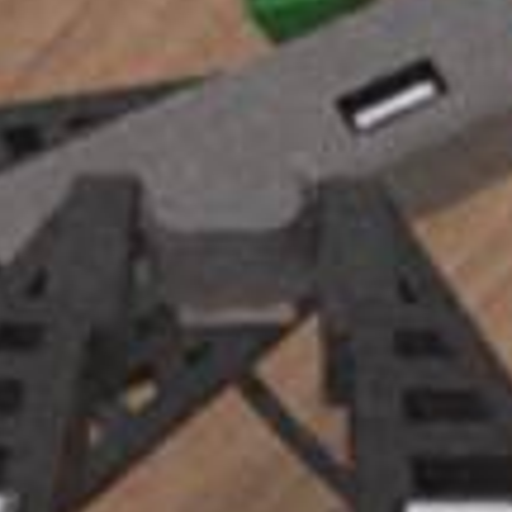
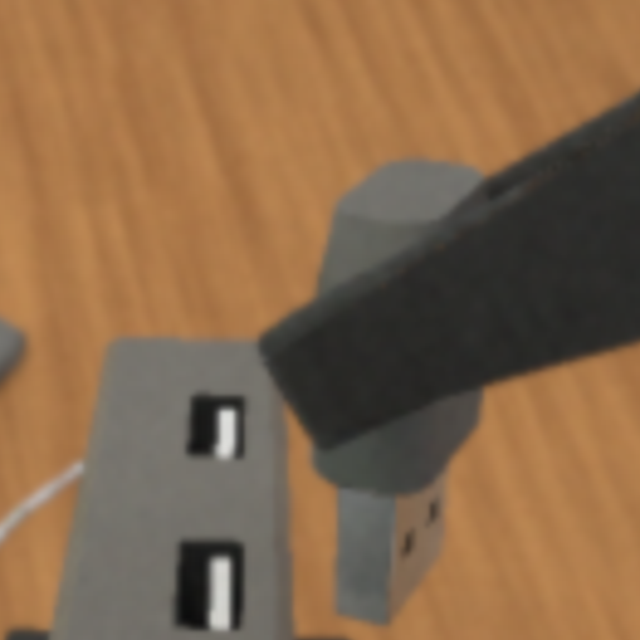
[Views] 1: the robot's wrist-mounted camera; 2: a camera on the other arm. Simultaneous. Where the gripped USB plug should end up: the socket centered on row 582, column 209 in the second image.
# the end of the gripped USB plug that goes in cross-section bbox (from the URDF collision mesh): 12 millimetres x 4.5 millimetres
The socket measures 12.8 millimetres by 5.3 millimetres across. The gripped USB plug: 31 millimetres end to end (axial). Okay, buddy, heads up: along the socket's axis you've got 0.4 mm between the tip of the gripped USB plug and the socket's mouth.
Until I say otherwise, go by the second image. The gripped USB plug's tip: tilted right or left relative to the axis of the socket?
Right

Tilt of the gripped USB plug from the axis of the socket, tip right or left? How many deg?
2° right

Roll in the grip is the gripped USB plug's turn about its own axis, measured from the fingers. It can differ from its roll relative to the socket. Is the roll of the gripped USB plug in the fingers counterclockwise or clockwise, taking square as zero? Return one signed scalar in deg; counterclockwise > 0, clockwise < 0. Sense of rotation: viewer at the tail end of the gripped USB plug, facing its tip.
3

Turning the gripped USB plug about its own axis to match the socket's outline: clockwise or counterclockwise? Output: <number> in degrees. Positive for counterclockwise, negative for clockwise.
26

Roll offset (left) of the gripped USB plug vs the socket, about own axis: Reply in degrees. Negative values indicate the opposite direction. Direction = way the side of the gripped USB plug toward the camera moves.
26
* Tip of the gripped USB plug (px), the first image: (236, 303)
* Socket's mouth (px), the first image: (179, 195)
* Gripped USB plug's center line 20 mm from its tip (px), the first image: (230, 236)
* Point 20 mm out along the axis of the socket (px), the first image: (169, 123)
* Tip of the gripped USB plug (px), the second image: (389, 583)
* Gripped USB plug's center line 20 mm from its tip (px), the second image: (403, 345)
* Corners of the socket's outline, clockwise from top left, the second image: (179, 539), (243, 541), (242, 630), (171, 628)
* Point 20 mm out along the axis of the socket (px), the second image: (215, 345)
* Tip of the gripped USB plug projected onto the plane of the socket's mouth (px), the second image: (389, 588)
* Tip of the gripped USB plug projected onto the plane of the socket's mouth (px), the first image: (236, 304)

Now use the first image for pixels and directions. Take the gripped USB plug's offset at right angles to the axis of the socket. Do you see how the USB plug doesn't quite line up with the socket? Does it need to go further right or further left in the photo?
It needs to go further left.

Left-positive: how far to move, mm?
5 mm

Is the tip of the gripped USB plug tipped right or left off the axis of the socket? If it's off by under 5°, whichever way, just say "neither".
neither

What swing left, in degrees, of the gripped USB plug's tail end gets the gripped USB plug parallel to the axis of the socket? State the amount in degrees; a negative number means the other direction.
-1
